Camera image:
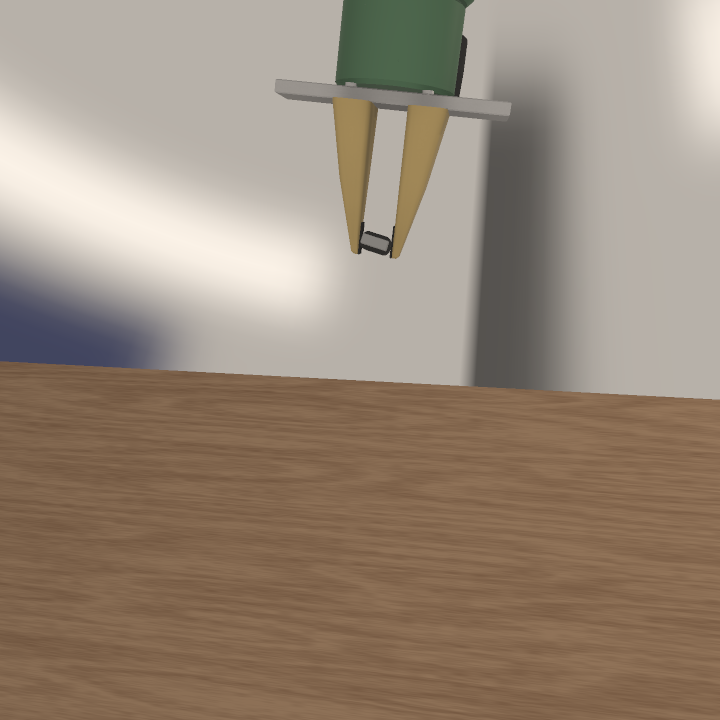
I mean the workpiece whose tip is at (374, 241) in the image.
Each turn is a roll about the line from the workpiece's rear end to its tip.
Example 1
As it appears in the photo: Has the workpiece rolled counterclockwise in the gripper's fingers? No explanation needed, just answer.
No
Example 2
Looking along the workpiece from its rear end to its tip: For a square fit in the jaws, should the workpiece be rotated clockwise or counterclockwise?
Clockwise
